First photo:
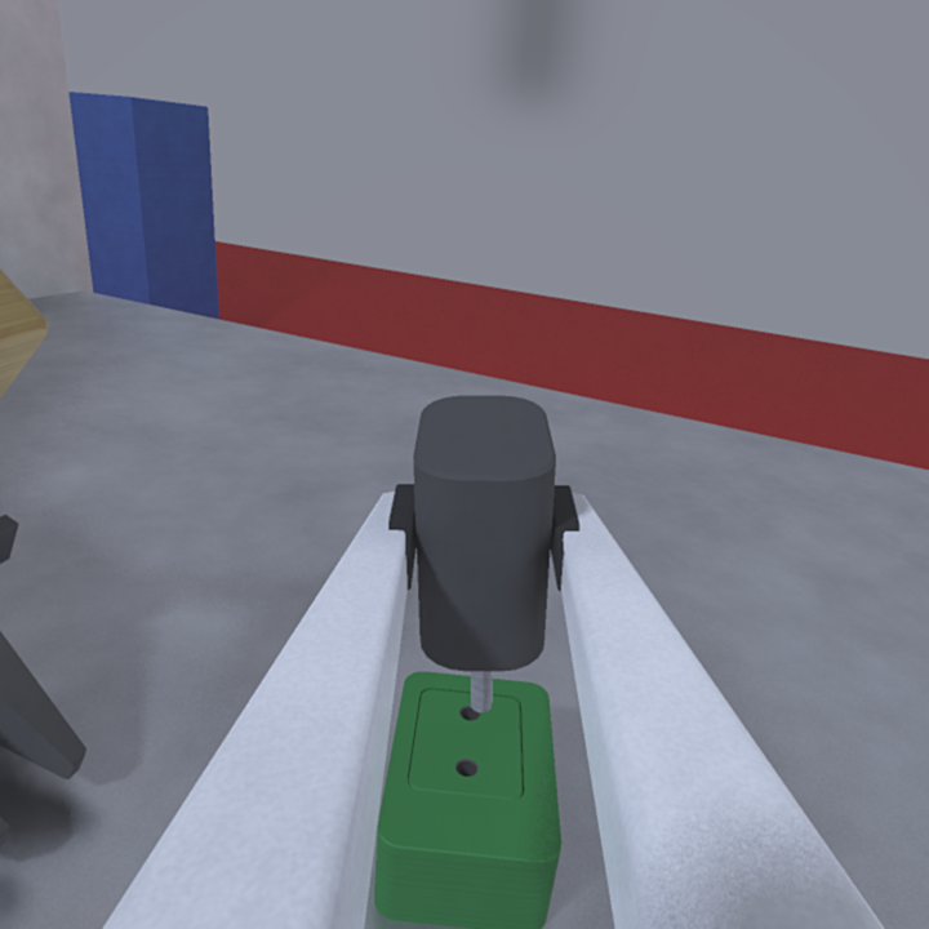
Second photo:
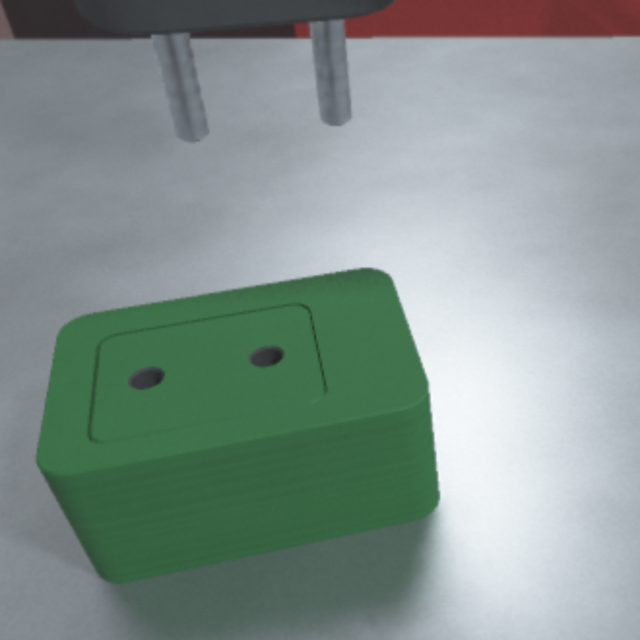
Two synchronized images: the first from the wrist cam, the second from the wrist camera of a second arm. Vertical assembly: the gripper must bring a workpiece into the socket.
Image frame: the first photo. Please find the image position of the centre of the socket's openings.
(468, 739)

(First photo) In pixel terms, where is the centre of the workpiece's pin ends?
(480, 674)

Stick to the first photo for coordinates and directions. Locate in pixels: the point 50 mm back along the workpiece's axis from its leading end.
(483, 472)

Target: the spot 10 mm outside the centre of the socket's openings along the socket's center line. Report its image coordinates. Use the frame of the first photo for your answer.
(471, 709)

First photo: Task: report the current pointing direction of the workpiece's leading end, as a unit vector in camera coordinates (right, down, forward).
[0.00, 0.90, 0.45]

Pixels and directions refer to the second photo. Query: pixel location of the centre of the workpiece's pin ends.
(266, 128)

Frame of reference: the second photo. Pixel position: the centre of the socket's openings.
(207, 367)

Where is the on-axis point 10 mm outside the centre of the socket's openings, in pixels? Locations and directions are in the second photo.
(190, 314)

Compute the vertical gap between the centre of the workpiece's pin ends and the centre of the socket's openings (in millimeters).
36.1 mm

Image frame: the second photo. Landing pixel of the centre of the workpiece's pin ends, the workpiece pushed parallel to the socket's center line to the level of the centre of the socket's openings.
(312, 347)

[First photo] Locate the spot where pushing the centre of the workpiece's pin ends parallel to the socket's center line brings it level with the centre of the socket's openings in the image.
(466, 792)

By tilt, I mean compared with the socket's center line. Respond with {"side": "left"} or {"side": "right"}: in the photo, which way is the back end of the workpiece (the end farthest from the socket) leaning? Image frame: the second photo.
{"side": "right"}

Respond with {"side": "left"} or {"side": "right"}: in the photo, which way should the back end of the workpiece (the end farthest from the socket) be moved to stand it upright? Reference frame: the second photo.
{"side": "left"}

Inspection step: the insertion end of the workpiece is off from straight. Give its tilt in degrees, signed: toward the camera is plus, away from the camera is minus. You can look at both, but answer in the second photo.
-5.1°

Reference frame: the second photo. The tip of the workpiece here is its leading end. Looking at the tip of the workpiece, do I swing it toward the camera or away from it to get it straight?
Toward
